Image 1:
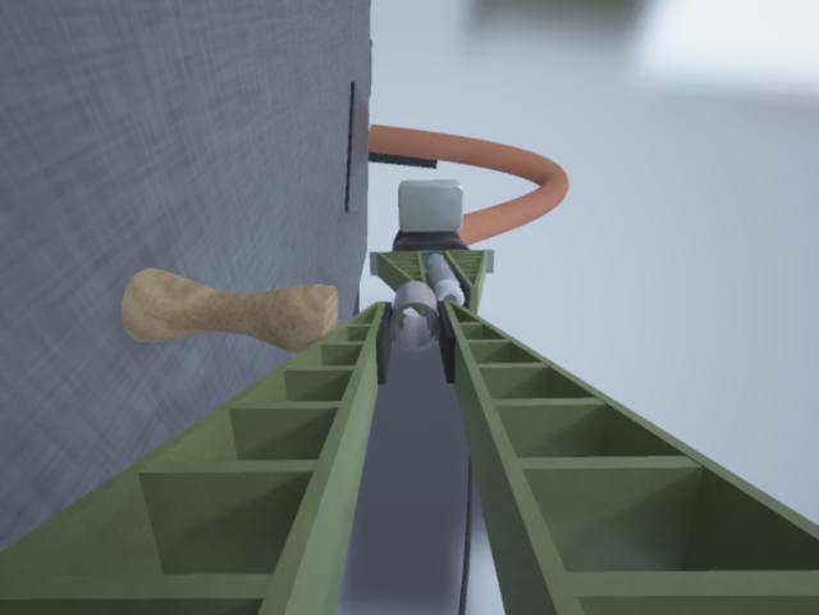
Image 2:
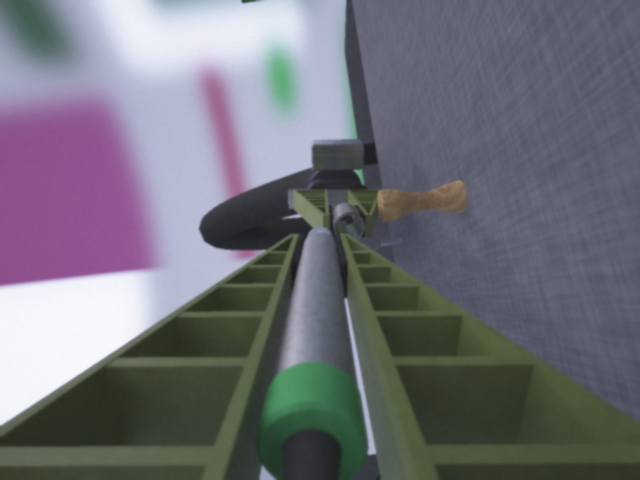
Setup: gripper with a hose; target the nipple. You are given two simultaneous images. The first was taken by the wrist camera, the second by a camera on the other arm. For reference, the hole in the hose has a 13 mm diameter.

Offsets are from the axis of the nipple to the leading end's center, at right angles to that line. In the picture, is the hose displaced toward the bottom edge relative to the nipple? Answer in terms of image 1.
No

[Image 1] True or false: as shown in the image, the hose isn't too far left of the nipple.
False

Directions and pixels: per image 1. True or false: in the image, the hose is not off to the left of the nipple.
False
